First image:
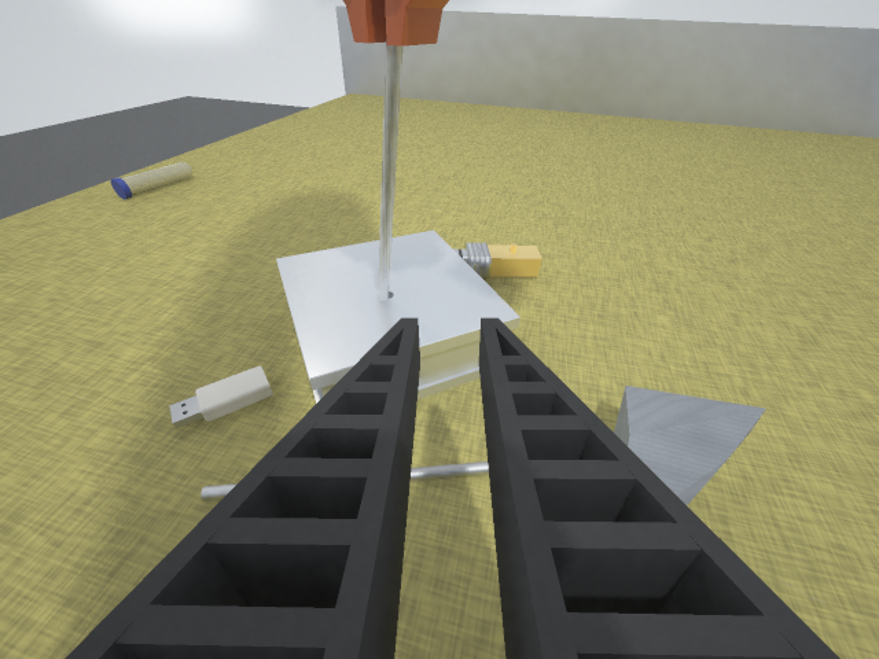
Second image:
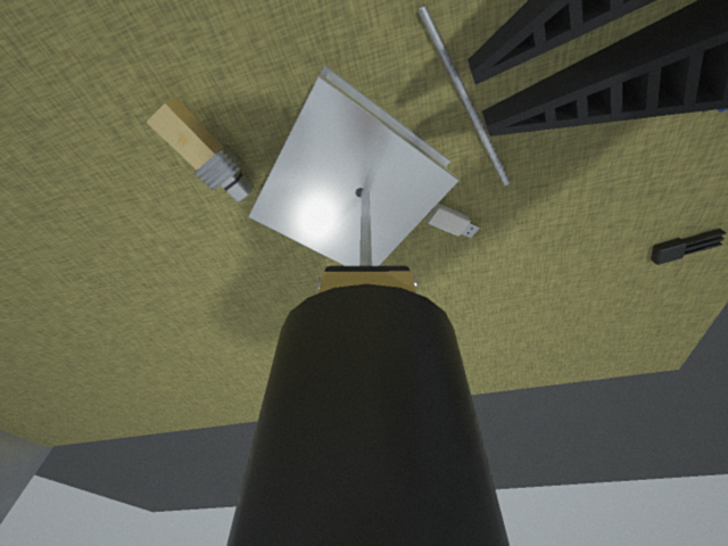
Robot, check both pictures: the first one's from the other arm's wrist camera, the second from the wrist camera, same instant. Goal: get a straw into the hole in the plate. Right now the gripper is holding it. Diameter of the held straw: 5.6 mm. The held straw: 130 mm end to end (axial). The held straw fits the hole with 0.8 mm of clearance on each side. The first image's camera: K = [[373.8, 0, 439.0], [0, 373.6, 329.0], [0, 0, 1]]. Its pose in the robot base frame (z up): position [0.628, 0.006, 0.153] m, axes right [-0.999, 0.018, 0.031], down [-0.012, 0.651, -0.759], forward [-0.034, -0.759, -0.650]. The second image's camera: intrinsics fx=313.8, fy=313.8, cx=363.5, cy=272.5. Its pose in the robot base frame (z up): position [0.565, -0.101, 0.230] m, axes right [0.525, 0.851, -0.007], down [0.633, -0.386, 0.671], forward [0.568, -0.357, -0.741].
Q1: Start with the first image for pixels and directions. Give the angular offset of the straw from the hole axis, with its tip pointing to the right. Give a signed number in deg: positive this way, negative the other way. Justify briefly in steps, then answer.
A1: Tip at (383, 297)
50 mm back along its center line: (387, 209)
If it were straight, that would be at (375, 204)
The difference has a component of 11.2 px to the right
At about 2.32 px/mm, that's 11.2 / 2.32 = 4.8 mm
Its tail end leans asin(4.8 / 50) = 6° that way, so its tip points to the left
Answer: -6
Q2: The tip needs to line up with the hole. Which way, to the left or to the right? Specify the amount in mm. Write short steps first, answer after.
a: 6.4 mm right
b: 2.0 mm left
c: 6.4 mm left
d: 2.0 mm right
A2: Tip at (383, 297), hole at (386, 295)
Gap along the axis ≈ 0.5 mm
Pushed straight in, it lands at (383, 298)
Its miss has a component of 3.9 px to the left
Scale that way ≈ 1.91 px/mm
Offset = 3.9 / 1.91 = 2.0 mm
Answer: d
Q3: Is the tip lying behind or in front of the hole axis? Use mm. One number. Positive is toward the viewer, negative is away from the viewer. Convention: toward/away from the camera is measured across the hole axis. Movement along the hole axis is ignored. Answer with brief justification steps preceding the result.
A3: The first image: tip at (383, 297), hole at (386, 295)
The second image: tip at (365, 192), hole at (360, 192)
Let g be the gap along the axis, d the offset away from the first image's camera, and s the offset to the right in the first image
s ≈ -2.1 mm
In the first image it looks -1.2 mm out along the axis: 0.82 g + 0.58 d = -1.2
In the second image it looks 3.5 mm across the axis (right is positive): -0.75 d - 0.66 s = 3.5
Solving: g = 0.5 mm, d = -2.8 mm
Answer: +2.8
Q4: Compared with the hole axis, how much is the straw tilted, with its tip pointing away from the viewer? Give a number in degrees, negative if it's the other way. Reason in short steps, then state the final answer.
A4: If it were straight, the straw would be seen about 54° from end-on
It's seen about 50° from end-on
Its tail end leans 54 - 50 = 4° toward the viewer, so its tip points away from the viewer
Answer: +4
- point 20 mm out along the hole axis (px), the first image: (384, 262)
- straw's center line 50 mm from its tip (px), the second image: (365, 226)
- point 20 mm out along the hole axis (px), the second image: (359, 208)
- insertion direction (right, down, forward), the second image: [0.01, -0.67, 0.74]
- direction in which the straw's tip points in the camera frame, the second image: [0.00, -0.57, 0.82]
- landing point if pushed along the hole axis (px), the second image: (365, 192)
